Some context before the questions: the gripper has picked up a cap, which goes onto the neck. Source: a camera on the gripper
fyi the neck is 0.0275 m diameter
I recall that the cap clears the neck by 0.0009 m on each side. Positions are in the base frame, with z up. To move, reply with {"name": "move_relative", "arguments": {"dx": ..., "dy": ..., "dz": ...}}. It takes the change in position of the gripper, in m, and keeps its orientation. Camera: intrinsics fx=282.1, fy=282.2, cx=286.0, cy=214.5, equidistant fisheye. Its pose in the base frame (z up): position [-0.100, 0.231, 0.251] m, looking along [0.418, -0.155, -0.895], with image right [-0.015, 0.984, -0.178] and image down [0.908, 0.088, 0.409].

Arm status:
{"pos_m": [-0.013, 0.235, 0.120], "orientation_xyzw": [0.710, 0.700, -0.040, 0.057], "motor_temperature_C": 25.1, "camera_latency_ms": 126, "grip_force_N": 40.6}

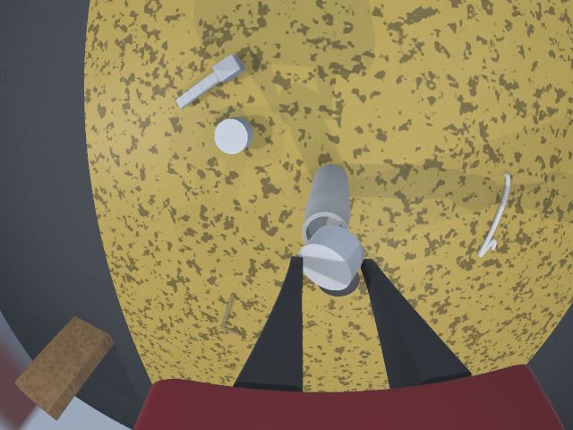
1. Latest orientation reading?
[0.710, 0.700, -0.040, 0.057]
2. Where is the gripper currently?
[-0.013, 0.235, 0.120]
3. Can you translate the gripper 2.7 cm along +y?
{"name": "move_relative", "arguments": {"dx": 0.000, "dy": 0.027, "dz": 0.000}}
